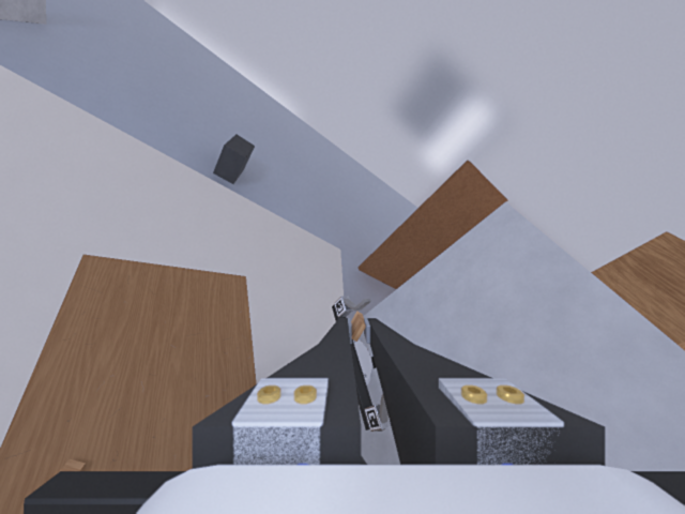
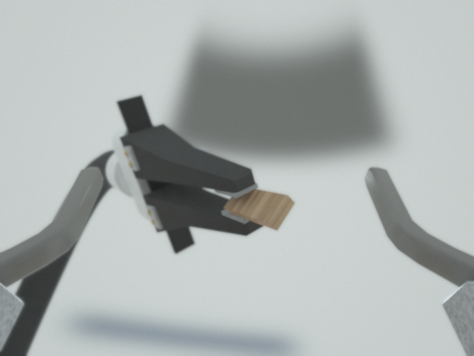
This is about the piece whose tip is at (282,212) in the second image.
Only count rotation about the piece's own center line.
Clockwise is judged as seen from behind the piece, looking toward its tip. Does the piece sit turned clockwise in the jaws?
Yes
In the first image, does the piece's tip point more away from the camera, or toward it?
Away
